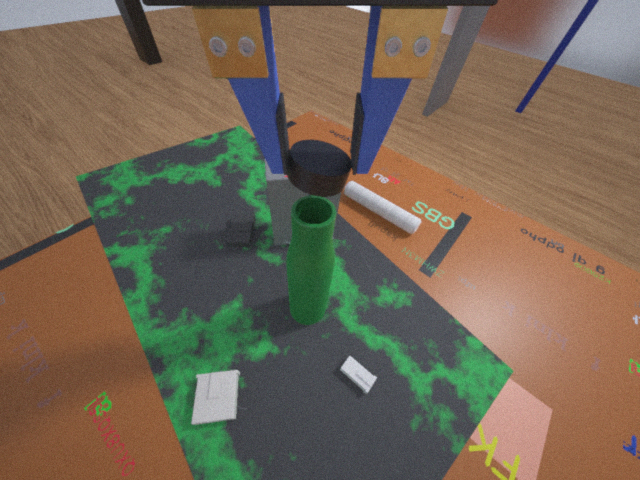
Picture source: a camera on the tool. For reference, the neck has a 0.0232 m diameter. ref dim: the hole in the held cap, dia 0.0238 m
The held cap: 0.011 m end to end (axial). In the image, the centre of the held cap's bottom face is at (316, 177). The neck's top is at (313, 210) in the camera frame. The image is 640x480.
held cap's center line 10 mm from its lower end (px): (321, 159)
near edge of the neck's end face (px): (312, 226)
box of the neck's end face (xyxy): [292, 195, 335, 226]
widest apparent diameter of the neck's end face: 43 px
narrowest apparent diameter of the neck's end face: 31 px
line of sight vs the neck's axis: 44°
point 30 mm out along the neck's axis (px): (316, 159)
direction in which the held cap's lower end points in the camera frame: [-0.23, 0.65, 0.73]
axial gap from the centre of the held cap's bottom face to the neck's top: 15 mm
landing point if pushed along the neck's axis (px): (314, 200)

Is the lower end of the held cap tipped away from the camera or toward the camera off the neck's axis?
toward

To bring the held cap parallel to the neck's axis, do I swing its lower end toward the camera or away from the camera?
away

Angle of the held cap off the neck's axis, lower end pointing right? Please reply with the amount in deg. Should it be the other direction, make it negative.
-10

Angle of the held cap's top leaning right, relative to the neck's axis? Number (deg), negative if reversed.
10

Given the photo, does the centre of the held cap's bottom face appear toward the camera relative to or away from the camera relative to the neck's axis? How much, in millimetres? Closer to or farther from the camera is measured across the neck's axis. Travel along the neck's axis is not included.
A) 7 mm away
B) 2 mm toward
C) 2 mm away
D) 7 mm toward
A
